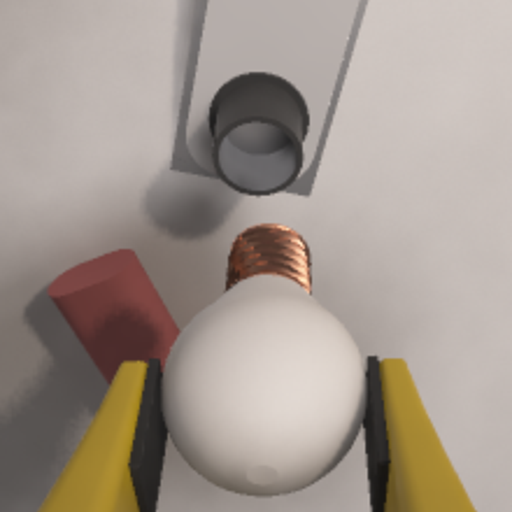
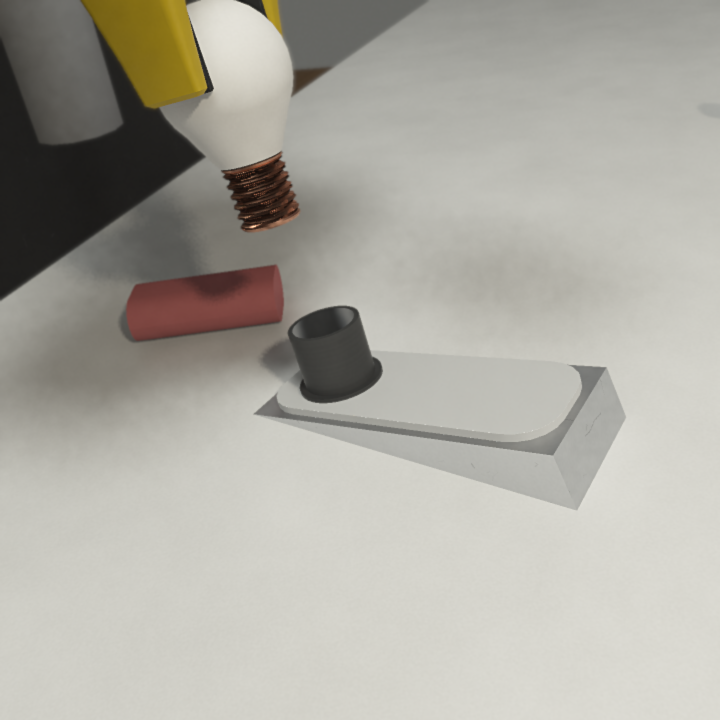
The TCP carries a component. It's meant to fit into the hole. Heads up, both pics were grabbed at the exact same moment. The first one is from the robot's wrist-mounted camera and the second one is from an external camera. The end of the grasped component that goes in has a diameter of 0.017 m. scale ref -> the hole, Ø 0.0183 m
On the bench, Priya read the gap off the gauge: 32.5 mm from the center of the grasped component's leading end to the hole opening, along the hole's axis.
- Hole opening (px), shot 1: (258, 157)
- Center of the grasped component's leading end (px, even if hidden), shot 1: (269, 254)
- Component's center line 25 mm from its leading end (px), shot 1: (266, 339)
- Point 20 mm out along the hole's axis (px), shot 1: (256, 205)
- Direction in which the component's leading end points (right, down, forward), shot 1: [-0.03, -0.65, 0.76]
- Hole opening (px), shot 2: (323, 322)
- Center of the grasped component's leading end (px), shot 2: (271, 221)
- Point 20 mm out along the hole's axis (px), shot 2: (302, 258)
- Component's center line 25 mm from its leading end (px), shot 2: (240, 127)
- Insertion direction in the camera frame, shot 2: [0.26, 0.86, 0.44]
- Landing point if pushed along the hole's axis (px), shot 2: (307, 328)
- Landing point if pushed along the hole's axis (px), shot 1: (270, 171)
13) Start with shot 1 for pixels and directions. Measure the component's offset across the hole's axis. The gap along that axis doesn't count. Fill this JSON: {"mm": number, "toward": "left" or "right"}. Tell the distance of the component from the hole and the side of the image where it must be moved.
{"mm": 3.0, "toward": "left"}
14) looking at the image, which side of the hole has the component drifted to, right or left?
right
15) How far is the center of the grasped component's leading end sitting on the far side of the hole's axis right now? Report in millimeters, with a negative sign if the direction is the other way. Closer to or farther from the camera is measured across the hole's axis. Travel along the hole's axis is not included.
3.6
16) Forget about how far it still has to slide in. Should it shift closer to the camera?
Yes
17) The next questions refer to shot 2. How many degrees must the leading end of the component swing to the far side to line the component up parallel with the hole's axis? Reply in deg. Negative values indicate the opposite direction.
1
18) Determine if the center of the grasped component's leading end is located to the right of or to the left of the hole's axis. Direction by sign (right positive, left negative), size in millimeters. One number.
-4.7
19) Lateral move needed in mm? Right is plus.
4.7 mm
